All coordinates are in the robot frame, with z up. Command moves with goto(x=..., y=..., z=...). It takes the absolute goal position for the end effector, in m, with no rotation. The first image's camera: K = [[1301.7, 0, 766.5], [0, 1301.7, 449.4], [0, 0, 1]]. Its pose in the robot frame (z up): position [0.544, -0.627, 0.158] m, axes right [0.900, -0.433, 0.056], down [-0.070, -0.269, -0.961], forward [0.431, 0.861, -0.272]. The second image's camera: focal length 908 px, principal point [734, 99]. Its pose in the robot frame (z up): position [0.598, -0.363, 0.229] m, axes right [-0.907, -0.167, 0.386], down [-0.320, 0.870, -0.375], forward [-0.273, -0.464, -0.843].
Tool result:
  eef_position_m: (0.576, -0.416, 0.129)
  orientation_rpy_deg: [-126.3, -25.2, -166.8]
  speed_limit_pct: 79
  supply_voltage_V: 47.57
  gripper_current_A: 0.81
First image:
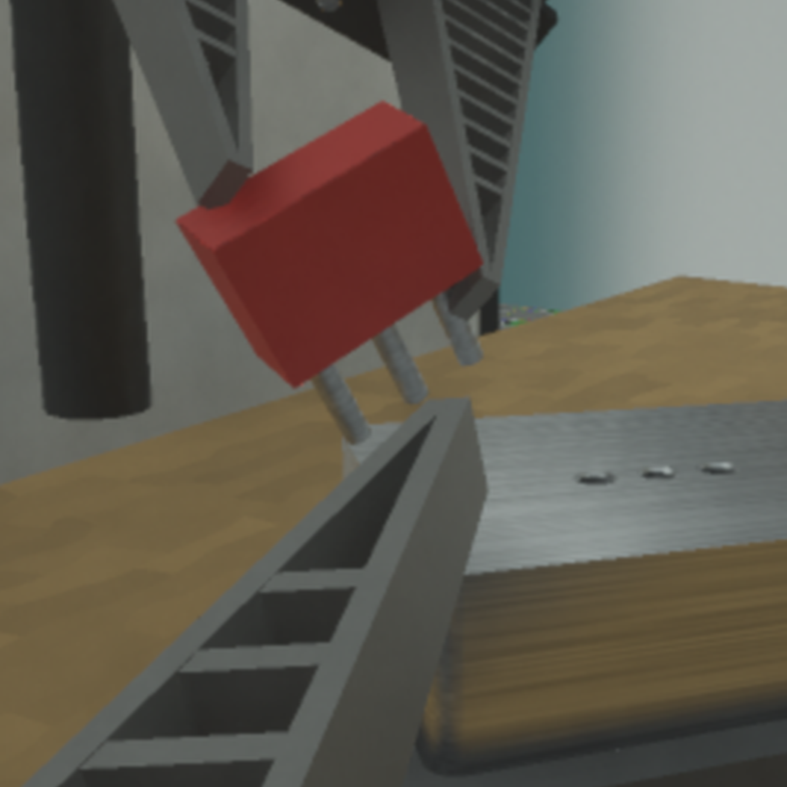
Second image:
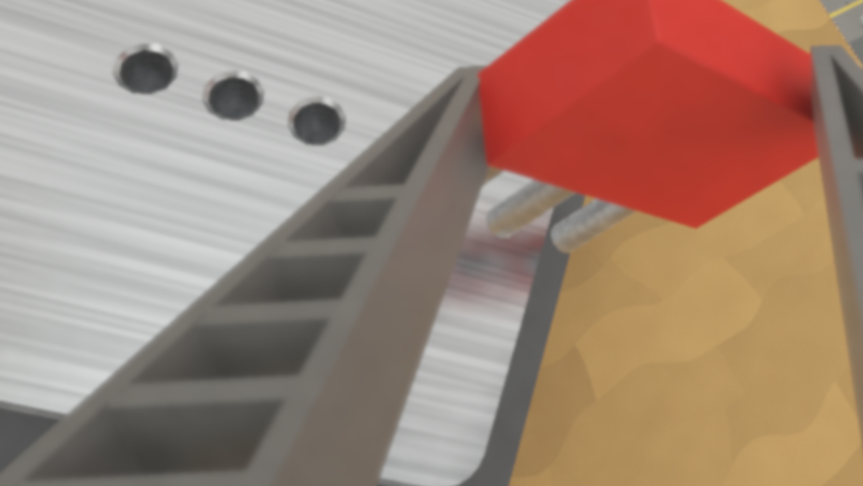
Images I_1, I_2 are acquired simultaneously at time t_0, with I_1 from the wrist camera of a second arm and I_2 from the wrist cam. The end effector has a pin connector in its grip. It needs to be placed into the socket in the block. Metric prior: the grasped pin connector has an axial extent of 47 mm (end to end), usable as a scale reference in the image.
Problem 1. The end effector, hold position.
goto(x=0.576, y=-0.416, z=0.129)

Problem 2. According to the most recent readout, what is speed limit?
79%
